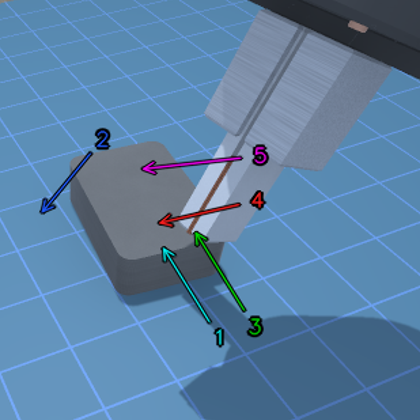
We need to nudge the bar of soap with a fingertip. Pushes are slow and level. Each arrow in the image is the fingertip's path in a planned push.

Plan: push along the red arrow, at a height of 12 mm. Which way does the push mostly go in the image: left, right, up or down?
left

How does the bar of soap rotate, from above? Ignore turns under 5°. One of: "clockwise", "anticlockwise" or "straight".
clockwise
